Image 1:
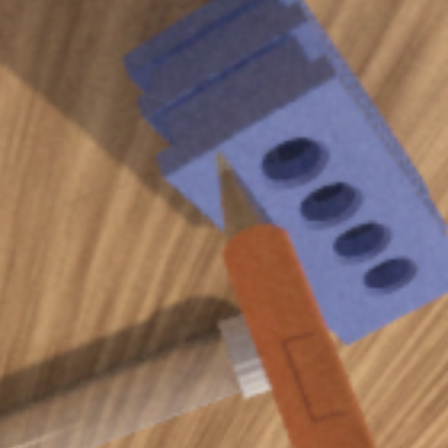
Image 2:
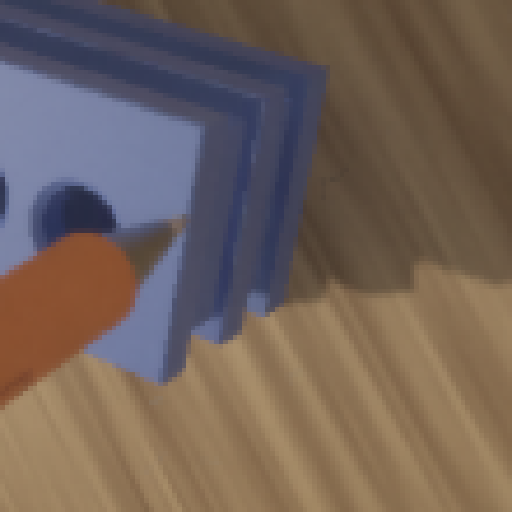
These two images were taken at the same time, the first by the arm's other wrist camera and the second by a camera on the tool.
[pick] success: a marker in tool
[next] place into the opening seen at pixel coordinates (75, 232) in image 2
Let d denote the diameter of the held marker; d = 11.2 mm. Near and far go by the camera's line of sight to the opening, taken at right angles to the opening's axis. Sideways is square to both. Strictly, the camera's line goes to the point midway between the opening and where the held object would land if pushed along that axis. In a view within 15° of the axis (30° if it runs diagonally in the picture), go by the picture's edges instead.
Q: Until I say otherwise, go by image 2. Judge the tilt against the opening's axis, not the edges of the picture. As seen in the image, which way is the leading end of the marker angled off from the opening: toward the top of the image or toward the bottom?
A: top
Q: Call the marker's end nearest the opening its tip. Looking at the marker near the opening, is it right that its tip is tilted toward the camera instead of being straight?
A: No
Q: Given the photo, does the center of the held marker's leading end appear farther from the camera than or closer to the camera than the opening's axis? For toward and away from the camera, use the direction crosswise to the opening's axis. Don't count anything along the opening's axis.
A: Closer
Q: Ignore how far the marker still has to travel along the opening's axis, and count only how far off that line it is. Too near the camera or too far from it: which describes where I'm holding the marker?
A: Too near the camera.
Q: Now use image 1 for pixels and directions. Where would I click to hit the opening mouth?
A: (293, 164)
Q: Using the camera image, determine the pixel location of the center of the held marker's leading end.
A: (219, 154)
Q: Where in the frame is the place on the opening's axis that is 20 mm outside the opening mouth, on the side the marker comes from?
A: (328, 244)
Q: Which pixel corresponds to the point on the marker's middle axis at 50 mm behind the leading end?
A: (308, 381)
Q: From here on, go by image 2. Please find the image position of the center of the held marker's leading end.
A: (184, 219)
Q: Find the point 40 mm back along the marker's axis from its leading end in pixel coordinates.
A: (11, 333)
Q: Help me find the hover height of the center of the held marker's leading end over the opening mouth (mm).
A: 2.6 mm
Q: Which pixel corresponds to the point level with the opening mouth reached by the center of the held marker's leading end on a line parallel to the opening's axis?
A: (195, 213)
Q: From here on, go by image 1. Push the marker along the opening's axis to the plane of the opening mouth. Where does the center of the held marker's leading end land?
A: (215, 143)
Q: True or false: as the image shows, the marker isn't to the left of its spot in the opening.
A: False
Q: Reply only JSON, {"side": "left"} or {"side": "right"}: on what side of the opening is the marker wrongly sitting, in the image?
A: {"side": "left"}
